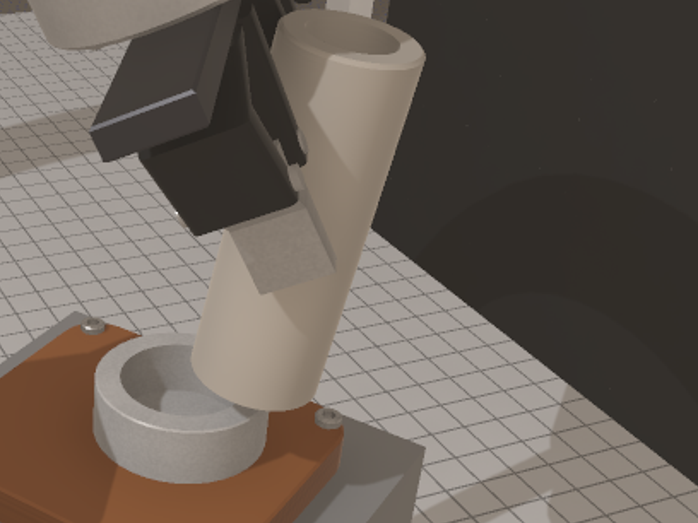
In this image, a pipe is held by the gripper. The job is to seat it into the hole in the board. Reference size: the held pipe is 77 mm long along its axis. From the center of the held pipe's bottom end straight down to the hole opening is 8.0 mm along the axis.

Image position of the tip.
(253,370)
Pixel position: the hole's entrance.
(182,378)
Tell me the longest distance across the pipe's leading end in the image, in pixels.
130
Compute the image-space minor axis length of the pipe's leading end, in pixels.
70
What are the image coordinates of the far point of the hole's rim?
(187,345)
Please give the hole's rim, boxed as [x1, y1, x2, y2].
[120, 344, 245, 415]
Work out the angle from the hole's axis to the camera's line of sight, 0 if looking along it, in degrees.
56
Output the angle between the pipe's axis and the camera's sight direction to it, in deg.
57
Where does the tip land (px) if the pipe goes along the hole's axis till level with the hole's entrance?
(250,401)
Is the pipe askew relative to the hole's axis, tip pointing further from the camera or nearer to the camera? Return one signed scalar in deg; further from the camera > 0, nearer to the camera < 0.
1
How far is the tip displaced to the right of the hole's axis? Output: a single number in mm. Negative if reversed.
15.2
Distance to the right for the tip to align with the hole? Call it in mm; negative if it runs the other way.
-15.2
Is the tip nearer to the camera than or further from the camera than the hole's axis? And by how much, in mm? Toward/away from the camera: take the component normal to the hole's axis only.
5.9 mm nearer
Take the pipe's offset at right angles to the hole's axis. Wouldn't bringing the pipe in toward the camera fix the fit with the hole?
No
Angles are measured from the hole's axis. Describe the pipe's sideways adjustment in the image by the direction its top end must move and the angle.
Left, 8°
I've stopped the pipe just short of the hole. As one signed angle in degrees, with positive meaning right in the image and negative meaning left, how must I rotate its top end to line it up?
-8°
